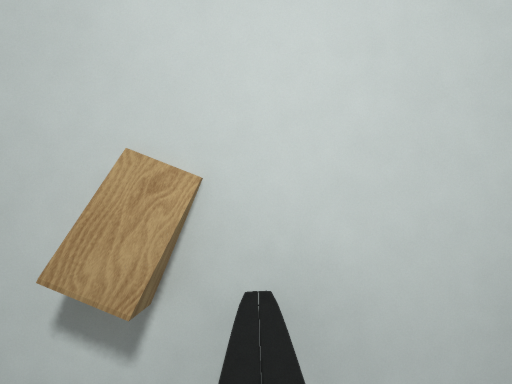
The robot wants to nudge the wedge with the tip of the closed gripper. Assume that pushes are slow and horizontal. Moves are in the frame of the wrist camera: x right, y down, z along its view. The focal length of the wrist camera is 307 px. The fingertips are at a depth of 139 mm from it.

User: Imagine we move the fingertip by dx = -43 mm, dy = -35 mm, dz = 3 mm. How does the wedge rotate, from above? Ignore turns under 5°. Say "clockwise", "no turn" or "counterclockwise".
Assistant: counterclockwise

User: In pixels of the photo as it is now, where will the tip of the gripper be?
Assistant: [165, 215]

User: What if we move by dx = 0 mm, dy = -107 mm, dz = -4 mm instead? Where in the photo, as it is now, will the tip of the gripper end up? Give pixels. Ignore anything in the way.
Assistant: [258, 54]
